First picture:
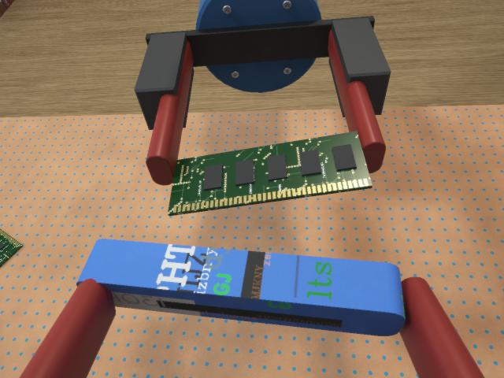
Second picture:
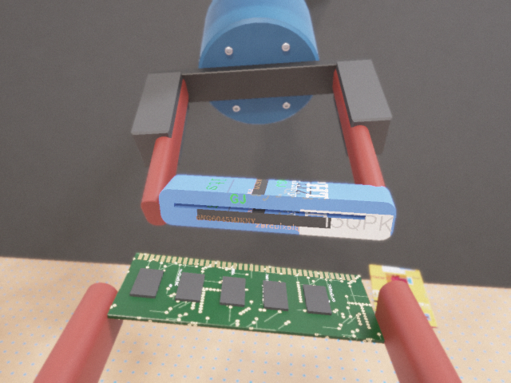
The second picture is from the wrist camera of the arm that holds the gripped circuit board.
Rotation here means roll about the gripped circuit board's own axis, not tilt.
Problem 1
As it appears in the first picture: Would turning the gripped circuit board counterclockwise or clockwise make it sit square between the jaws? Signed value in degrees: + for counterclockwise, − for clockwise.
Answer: -8
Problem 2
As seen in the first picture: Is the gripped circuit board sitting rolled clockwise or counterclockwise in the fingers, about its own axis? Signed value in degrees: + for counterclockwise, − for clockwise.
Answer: 8
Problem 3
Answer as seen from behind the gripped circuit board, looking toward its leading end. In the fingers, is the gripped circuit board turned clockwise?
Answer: Yes
